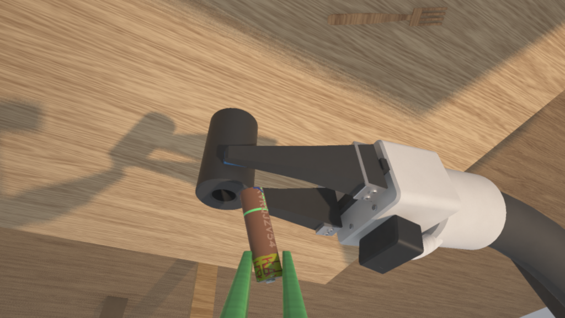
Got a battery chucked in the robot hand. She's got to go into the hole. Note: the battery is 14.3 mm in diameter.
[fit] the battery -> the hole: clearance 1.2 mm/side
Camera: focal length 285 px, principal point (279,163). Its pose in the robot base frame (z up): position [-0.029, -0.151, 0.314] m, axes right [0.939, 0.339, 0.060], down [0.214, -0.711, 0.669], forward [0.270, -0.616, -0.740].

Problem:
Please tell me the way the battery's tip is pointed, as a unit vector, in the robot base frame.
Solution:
[-0.30, 0.27, -0.91]

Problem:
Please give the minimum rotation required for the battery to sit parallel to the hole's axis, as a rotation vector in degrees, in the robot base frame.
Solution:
[-6, -17, -3]

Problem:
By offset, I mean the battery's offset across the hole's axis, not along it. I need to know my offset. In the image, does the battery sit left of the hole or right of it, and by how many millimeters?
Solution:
Right of it, 17.0 mm

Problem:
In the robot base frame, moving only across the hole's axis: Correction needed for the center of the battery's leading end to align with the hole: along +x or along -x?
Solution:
-x

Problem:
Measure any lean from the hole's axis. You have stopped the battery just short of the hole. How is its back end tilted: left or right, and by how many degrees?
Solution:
Right, 16°

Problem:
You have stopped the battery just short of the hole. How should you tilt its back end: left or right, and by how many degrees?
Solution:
Left, 16°

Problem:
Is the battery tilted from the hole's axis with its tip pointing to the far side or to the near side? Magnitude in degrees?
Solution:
near side, 10 degrees

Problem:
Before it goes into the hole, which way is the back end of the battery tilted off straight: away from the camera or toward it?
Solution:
The back end is tilted 10° away from the camera.

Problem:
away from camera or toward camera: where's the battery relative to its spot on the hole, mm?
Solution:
toward camera, 30.0 mm

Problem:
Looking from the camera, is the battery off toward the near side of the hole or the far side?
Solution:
Near side
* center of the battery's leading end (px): (251,191)
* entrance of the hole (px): (223,196)
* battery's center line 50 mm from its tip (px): (270,279)
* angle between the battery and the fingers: 38 degrees
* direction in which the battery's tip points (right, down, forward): [-0.24, -0.87, 0.43]
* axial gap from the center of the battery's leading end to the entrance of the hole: 12.7 mm
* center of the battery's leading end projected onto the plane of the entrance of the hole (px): (252,174)
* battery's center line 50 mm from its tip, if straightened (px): (244,278)
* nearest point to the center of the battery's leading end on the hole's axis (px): (221,213)
